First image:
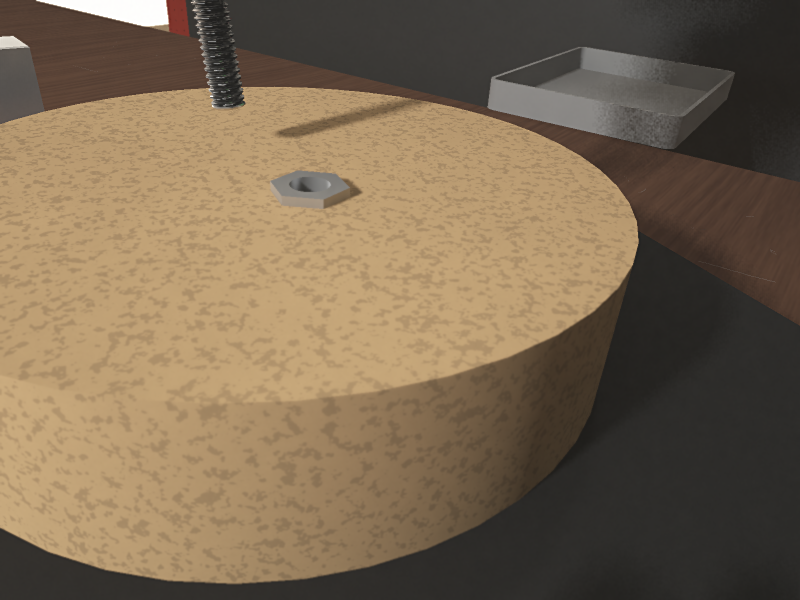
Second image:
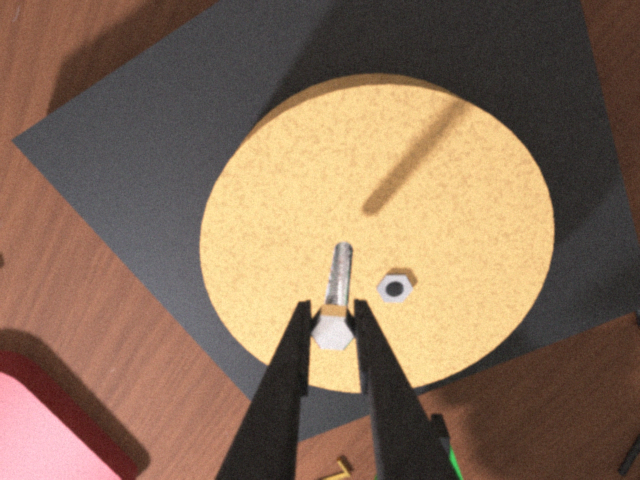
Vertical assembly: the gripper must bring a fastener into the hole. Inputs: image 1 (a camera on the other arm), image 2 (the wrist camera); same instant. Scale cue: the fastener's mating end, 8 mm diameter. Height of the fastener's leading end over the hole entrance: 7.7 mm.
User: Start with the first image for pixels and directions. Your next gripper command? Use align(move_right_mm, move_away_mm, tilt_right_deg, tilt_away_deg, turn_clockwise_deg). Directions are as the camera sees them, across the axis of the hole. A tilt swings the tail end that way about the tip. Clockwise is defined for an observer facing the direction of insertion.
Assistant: align(16.5, -29.9, 6, -2, 0)
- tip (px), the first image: (229,106)
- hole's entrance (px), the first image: (309,184)
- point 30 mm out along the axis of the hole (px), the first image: (306,29)
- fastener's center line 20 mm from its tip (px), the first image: (212,13)
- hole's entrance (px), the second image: (394,289)
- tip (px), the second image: (343,249)
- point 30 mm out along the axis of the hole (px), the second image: (406,333)
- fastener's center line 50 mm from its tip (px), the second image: (332,330)
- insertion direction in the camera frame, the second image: [-0.02, -0.45, 0.89]
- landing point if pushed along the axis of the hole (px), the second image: (343,240)
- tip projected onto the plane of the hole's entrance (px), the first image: (231,138)
